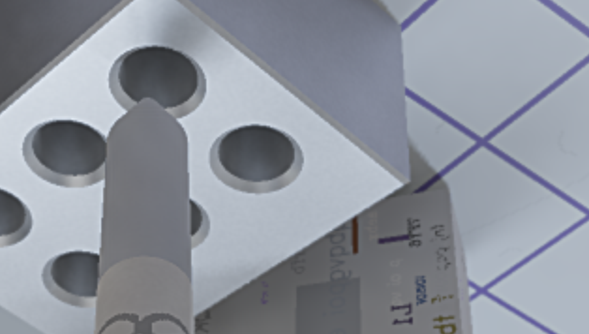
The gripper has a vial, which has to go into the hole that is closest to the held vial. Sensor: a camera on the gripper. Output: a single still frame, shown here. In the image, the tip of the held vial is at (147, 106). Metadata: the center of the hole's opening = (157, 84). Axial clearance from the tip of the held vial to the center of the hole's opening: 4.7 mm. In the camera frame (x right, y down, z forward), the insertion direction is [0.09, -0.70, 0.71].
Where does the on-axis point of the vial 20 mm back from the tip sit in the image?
(146, 187)
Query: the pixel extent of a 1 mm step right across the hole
7.1
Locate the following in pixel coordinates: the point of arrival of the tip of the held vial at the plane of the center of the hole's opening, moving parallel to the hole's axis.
(151, 84)
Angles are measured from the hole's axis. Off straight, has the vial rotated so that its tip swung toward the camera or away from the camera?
Away from the camera
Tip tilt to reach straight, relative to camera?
10° toward the camera.
